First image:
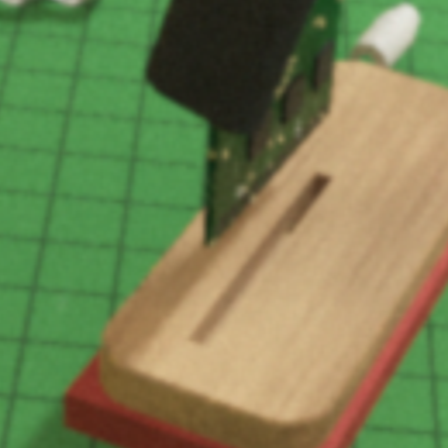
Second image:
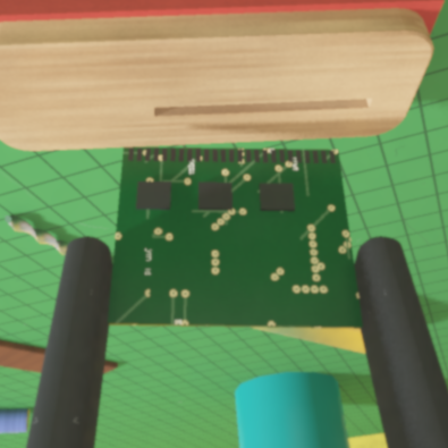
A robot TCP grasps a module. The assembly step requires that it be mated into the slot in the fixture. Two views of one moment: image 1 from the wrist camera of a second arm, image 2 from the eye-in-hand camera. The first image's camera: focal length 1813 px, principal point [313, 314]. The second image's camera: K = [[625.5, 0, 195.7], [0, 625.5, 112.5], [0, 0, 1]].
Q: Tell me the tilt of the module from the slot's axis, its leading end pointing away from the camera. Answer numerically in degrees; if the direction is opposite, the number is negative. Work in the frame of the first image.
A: -4.9

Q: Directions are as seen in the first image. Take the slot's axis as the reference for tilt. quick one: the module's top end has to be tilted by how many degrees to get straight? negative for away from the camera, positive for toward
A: +4.9°

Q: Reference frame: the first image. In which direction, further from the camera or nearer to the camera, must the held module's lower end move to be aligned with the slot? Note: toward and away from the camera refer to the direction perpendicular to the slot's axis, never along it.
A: nearer

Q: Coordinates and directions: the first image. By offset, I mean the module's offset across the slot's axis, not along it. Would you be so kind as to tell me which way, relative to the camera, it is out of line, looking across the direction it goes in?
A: Away from the camera
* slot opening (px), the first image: [265, 253]
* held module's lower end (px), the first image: [270, 175]
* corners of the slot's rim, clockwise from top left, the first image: [315, 171], [333, 177], [207, 347], [187, 339]
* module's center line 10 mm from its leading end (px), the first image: [274, 123]
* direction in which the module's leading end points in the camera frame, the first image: [-0.08, 0.82, 0.57]
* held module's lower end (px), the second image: [230, 149]
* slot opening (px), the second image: [263, 107]
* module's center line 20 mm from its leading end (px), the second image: [232, 226]
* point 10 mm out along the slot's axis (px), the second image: [268, 140]
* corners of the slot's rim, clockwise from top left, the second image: [153, 107], [372, 98], [369, 107], [154, 116]
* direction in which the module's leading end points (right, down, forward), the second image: [0.01, -0.82, 0.57]
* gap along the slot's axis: 9 mm
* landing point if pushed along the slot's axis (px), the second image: [227, 118]
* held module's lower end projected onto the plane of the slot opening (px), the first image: [265, 220]

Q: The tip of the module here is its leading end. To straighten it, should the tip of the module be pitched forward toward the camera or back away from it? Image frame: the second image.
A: The tip should be pitched back away from the camera.

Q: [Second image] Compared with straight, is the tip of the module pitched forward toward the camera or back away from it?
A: The tip is pitched forward toward the camera.
